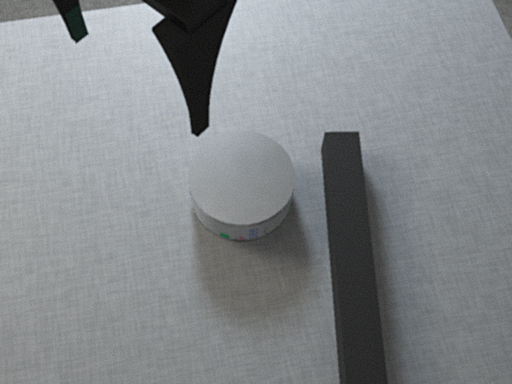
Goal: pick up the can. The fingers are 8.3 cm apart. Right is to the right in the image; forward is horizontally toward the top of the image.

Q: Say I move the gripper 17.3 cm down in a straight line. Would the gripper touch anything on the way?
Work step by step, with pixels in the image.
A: Path of the gripper's tip: [138, 82] to [172, 221]
Height above the table: 21.1 cm to 3.9 cm
Nothing is in the way.
Answer: No
